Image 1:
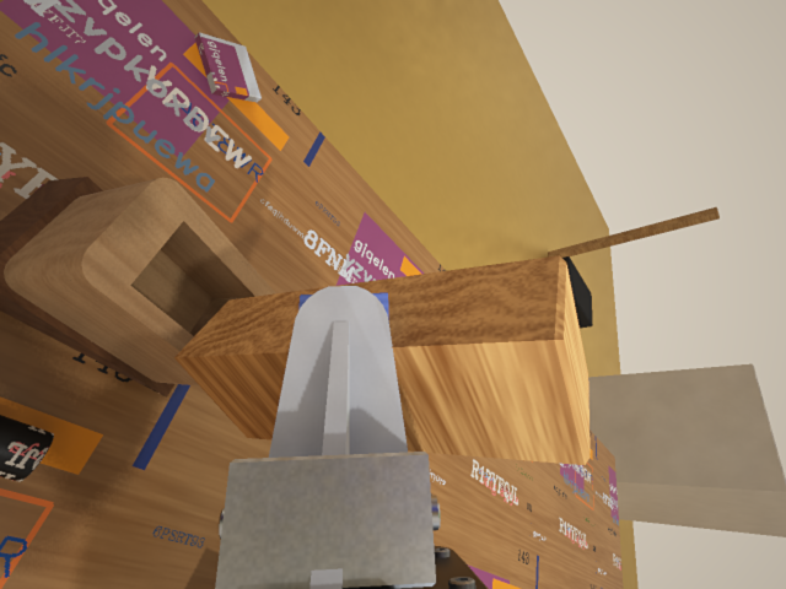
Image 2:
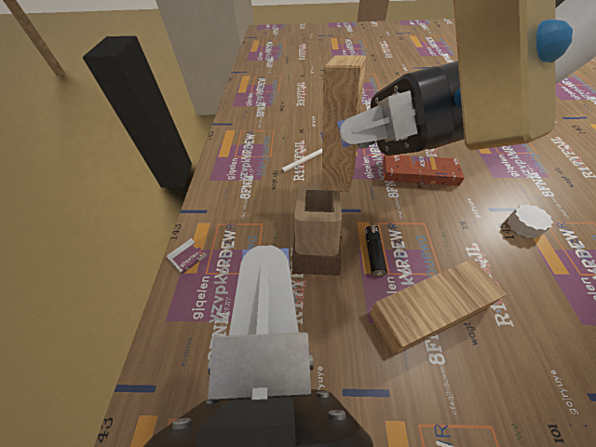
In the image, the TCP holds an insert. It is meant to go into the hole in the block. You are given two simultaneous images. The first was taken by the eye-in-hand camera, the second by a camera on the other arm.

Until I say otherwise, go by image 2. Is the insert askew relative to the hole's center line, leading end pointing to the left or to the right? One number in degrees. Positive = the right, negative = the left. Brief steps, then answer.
Leading end at [338, 181]
50 mm back along its center line: [341, 129]
If it were straight, that would be at [343, 127]
The difference has a component of 1.5 px to the left
At about 1.22 px/mm, that's 1.5 / 1.22 = 1.2 mm
Its tail end leans asin(1.2 / 50) = 1° that way, so its leading end points to the right
=> 1

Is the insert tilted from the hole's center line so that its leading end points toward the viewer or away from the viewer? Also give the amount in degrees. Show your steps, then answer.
If it were straight, the insert would be seen about 62° from end-on
It's seen about 58° from end-on
Its tail end leans 62 - 58 = 4° toward the viewer, so its leading end points away from the viewer
=> 4 deg away

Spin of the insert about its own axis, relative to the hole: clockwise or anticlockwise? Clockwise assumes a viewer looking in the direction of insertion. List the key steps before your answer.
Across its leading end, its midline runs from [327, 179] to [350, 182]
Matched to the hole, that would run from [326, 181] to [350, 181]
So it's rolled about 12° clockwise
=> Clockwise

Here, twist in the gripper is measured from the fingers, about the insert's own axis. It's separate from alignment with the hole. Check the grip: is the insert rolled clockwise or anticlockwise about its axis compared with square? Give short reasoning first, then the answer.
Across its leading end, its midline runs from [327, 179] to [350, 182]
Square in the fingers, that would run from [327, 182] to [349, 179]
So it's rolled about 28° clockwise
=> Clockwise

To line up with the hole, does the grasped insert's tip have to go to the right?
No

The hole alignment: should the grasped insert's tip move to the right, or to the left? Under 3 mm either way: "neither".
Left

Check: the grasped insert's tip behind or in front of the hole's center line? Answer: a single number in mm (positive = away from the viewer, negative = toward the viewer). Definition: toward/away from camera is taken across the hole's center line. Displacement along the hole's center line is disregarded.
18.3

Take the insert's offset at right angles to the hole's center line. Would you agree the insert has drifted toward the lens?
No
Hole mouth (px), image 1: [202, 291]
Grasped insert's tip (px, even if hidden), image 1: [235, 369]
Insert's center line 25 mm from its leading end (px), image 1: [296, 367]
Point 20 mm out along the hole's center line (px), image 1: [249, 289]
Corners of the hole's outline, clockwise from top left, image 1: [183, 220], [255, 296], [220, 357], [130, 285]
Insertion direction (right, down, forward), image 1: [-0.90, 0.04, 0.43]
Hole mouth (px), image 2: [319, 200]
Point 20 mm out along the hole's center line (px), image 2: [320, 181]
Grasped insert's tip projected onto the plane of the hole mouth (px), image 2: [337, 191]
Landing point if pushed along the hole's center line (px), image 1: [210, 367]
